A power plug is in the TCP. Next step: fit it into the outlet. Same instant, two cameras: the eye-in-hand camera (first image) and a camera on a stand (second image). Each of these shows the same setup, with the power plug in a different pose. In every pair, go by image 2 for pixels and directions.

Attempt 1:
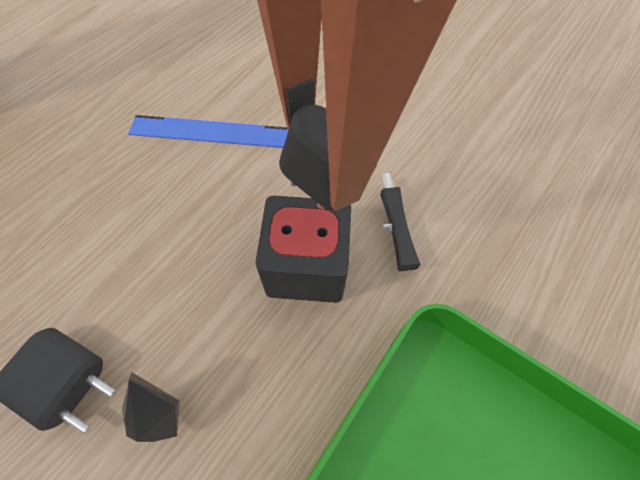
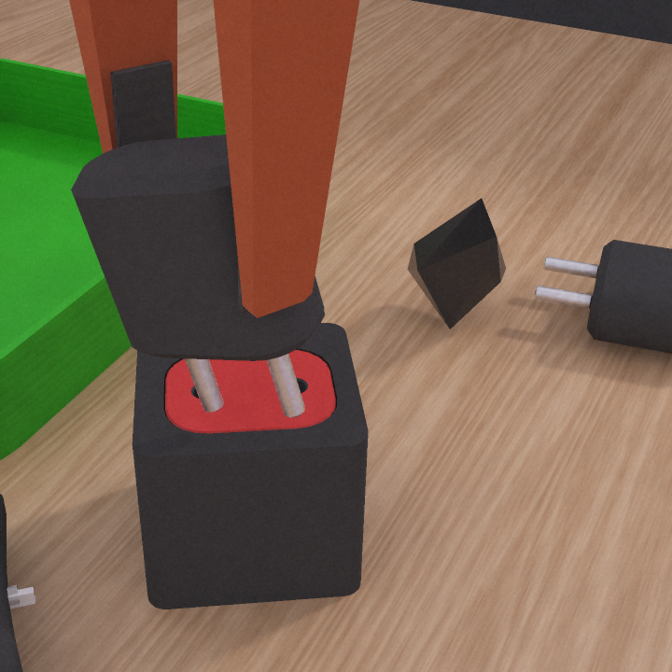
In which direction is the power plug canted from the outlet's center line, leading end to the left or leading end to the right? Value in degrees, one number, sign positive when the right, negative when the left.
+15
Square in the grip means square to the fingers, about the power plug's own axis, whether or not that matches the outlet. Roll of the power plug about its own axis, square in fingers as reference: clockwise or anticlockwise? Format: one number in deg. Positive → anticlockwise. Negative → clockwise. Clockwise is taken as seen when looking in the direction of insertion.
+29
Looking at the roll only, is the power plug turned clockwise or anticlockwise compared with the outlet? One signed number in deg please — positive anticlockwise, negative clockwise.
-32
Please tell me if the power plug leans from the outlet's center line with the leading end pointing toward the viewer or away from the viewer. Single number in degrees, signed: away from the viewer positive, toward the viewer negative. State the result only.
-6
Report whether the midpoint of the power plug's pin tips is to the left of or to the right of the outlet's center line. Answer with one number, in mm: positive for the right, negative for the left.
+0.7
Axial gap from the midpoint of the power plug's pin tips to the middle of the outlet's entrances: 7.9 mm

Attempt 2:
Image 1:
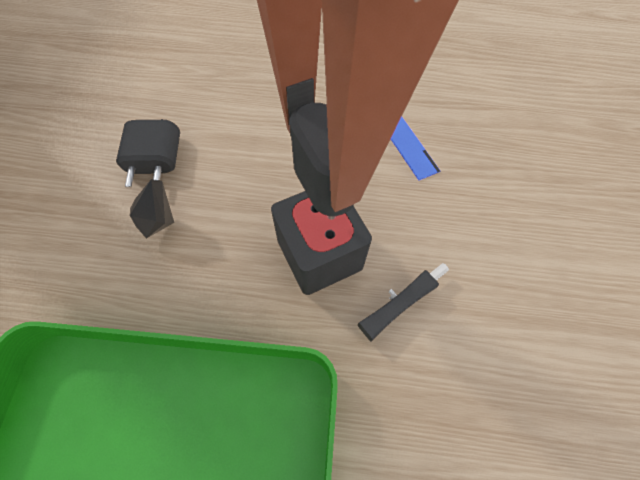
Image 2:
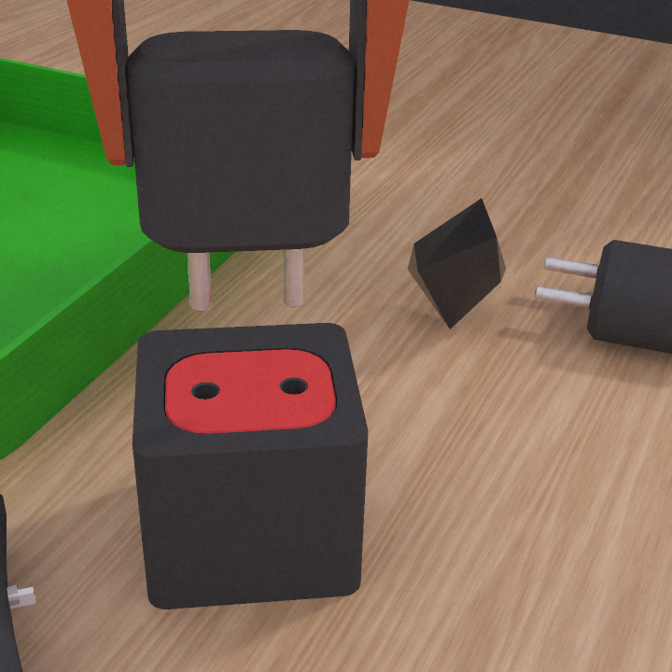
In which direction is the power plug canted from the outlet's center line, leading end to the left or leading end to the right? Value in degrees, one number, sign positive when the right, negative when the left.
0
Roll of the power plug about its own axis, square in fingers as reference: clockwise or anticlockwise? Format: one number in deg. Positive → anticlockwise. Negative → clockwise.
0
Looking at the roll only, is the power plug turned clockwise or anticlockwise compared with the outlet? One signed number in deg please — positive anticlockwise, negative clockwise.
0
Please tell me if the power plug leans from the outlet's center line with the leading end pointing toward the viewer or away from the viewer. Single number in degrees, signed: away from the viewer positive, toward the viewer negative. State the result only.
0
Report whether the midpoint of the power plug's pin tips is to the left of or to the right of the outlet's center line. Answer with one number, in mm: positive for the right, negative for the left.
0.0
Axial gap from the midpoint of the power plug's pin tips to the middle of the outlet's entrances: 21.2 mm

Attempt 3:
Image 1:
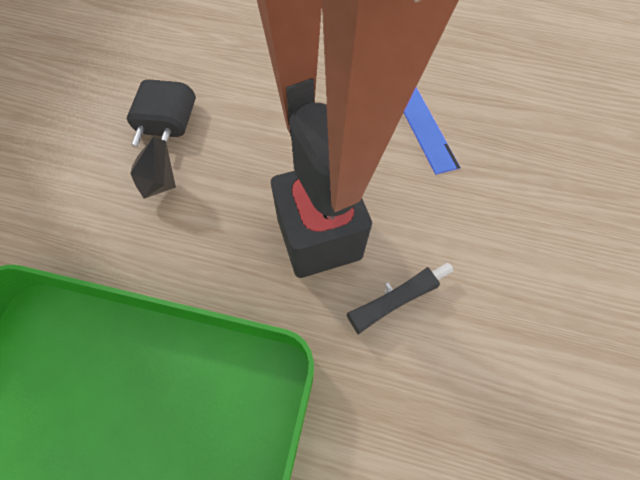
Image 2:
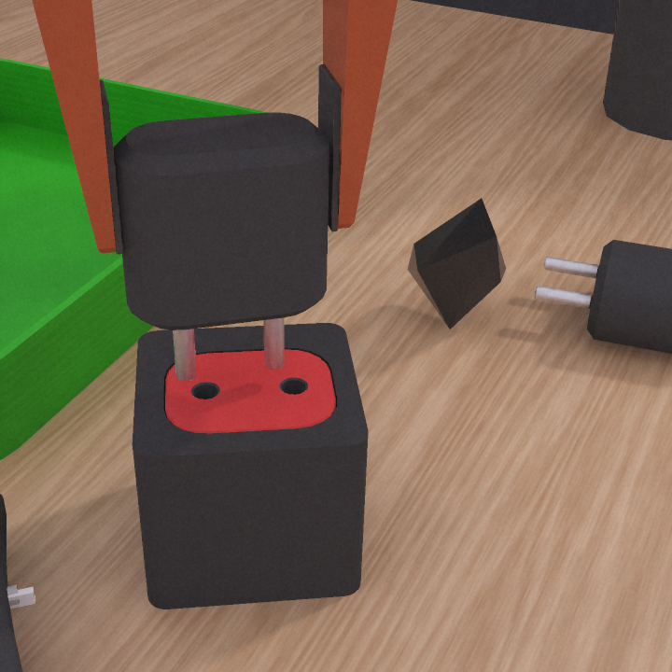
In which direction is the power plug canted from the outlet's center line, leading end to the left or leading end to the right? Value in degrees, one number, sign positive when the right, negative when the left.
0
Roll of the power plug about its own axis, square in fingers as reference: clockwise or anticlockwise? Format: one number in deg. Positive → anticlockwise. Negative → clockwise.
0
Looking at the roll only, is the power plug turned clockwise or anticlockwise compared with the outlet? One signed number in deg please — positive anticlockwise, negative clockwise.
+8
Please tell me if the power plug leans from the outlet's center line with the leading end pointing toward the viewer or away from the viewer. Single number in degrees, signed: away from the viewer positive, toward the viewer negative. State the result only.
0
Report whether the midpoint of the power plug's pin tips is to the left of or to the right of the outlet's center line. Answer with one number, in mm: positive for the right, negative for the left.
-4.0
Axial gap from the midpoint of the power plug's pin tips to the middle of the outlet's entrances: 4.1 mm

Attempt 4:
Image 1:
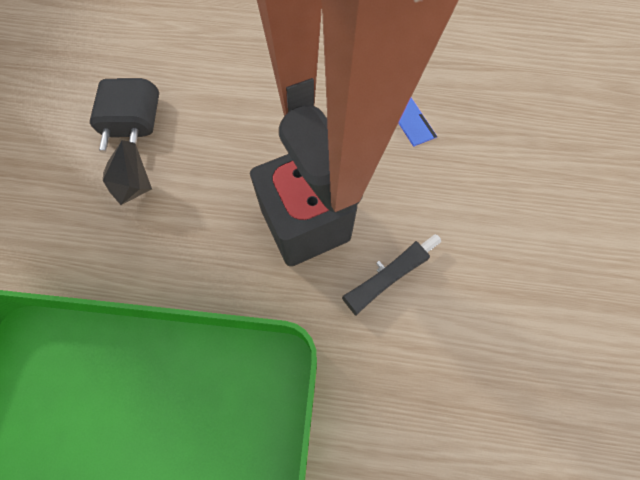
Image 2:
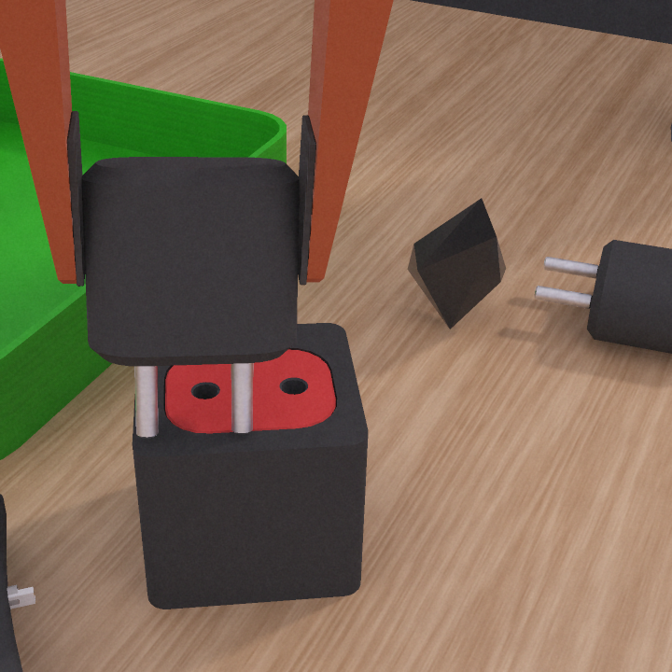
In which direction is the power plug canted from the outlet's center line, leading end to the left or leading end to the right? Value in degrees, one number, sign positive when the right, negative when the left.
-2
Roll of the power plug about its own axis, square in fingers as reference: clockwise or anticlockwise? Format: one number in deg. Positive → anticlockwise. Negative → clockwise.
+1
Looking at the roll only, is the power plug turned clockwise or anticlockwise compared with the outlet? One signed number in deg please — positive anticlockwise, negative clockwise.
+3
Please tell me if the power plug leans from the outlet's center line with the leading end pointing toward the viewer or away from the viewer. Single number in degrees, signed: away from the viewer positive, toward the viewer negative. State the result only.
-17
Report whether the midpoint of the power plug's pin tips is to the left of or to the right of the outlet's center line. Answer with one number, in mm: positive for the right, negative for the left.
-11.7
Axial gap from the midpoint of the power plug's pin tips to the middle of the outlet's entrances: 1.1 mm
